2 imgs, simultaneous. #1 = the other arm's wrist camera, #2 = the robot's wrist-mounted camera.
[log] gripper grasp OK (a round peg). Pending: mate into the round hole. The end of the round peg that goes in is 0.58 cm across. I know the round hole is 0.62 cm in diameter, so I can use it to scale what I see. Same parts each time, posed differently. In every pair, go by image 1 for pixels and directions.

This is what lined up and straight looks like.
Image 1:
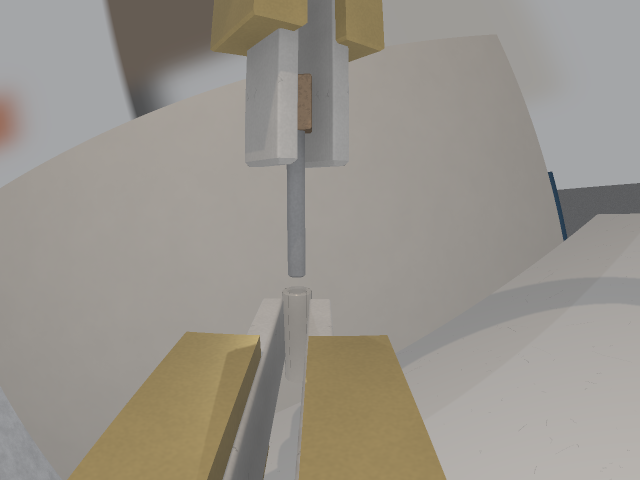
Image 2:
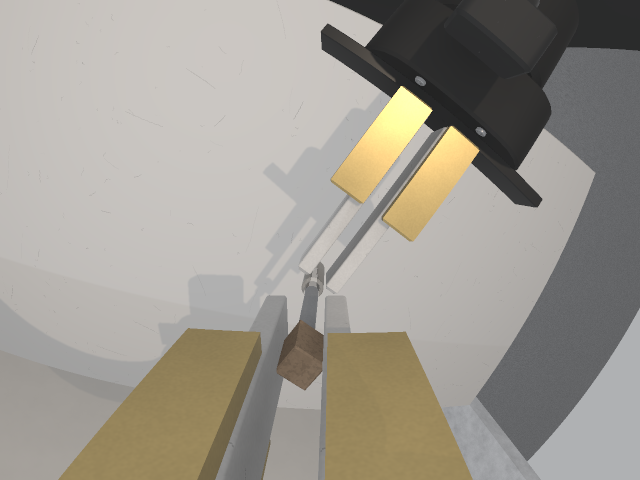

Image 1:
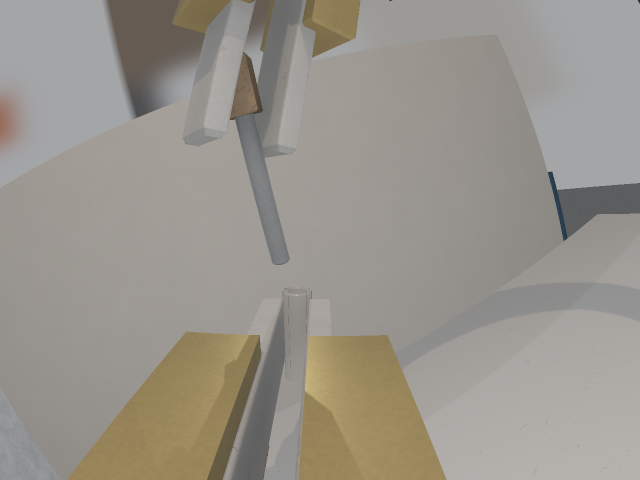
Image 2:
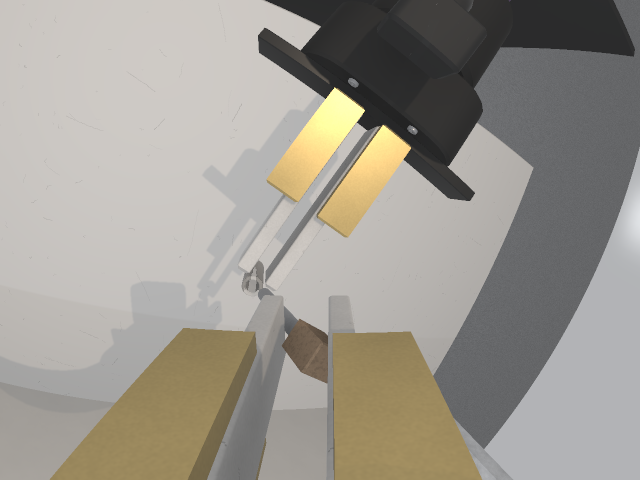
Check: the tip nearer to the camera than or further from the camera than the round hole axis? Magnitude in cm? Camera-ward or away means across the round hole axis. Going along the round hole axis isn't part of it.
Nearer, 0.25 cm

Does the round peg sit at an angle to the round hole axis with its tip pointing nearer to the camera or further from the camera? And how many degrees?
Further, 8 deg

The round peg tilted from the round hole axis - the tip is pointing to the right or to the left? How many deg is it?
Right, 13 deg

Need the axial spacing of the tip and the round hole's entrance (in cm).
1.03 cm

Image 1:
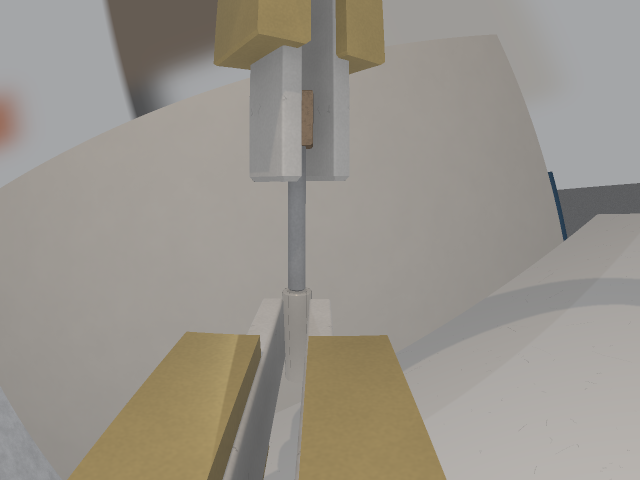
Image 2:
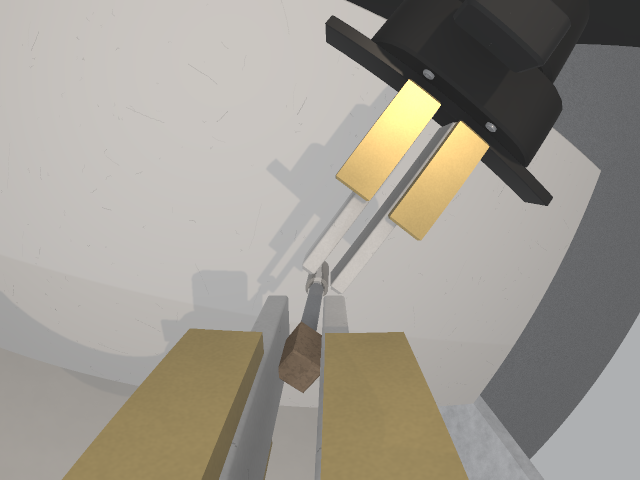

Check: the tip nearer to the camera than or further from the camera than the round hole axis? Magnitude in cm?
Further, 0.01 cm

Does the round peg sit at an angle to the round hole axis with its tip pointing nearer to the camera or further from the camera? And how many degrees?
Nearer, 2 deg

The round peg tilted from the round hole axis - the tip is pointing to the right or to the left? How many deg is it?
Left, 1 deg

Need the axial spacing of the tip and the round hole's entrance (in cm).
0.03 cm

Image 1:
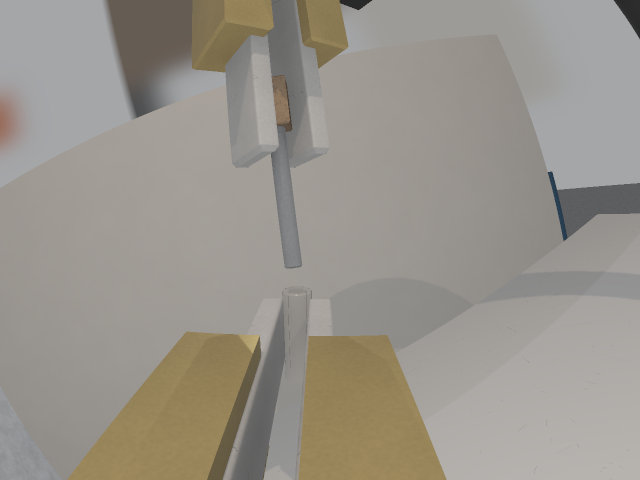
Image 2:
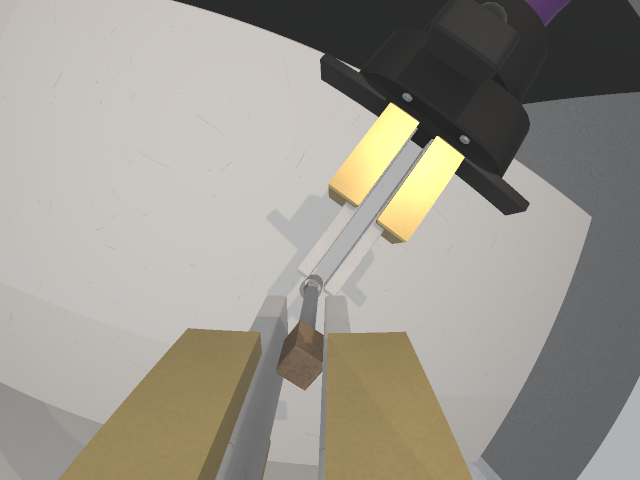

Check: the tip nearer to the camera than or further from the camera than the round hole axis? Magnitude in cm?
Nearer, 0.07 cm

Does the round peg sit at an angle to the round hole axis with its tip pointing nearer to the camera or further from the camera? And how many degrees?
Nearer, 10 deg

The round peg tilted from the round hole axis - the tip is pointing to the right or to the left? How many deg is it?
Right, 7 deg

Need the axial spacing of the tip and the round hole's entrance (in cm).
0.79 cm

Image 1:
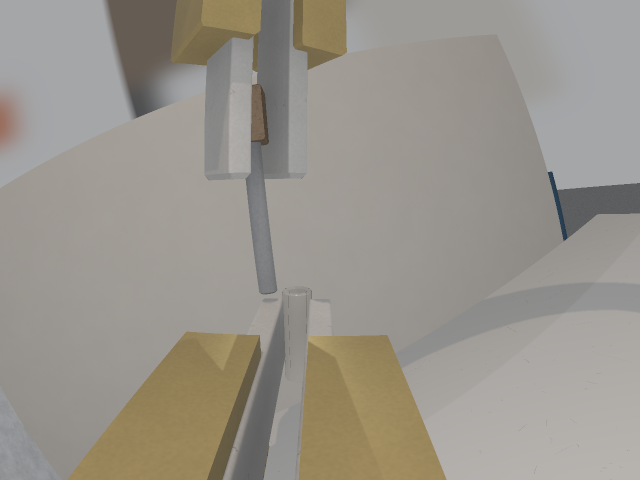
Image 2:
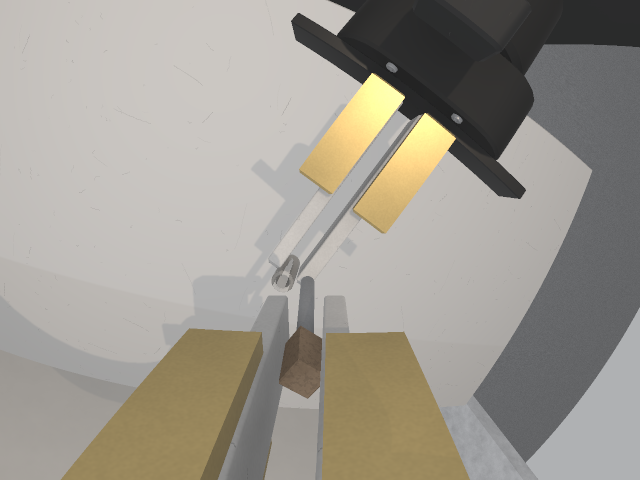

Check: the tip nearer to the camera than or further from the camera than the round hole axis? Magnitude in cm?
Nearer, 0.61 cm

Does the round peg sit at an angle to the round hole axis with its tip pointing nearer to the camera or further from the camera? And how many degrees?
Nearer, 5 deg

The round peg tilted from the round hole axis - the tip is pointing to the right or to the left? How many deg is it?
Right, 6 deg

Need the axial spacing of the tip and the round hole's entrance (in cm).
0.14 cm
